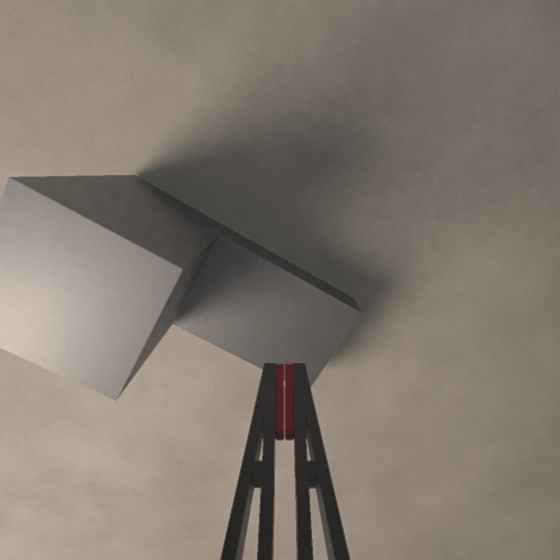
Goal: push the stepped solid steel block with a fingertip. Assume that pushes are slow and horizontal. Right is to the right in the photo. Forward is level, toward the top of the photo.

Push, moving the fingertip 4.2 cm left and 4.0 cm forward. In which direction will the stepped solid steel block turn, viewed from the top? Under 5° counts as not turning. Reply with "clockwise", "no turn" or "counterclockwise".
counterclockwise

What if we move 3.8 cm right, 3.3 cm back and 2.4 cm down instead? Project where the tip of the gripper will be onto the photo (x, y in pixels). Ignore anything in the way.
(382, 409)

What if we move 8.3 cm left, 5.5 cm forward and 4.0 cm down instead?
(55, 171)

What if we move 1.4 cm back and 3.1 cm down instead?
(284, 356)

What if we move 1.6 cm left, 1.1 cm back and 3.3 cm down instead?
(244, 346)

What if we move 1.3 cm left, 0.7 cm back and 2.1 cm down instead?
(249, 353)
